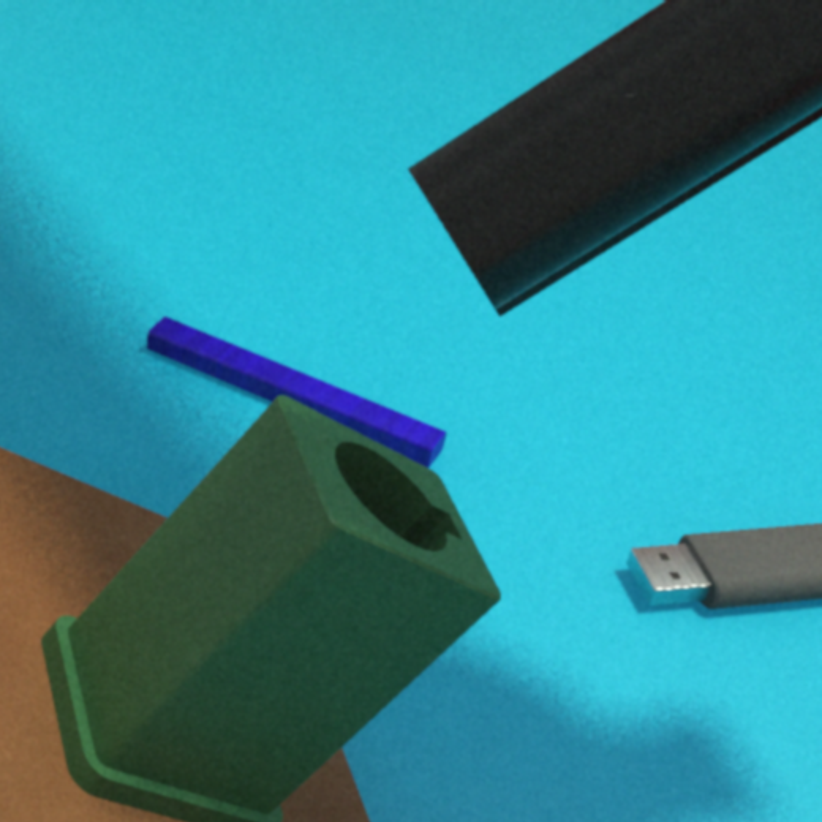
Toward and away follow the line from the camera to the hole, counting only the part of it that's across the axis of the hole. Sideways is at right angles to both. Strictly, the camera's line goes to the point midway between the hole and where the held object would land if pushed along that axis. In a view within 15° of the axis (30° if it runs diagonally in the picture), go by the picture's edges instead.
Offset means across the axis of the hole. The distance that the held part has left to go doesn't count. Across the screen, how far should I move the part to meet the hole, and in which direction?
16.4 mm to the right

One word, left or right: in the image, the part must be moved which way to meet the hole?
right

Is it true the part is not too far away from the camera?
Yes

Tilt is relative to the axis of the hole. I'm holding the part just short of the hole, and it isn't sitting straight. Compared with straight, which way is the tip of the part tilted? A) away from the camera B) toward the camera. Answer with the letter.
B

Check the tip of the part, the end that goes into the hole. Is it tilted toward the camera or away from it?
Toward the camera

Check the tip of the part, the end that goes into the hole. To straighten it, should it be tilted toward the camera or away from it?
Away from it

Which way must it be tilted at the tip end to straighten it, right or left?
right
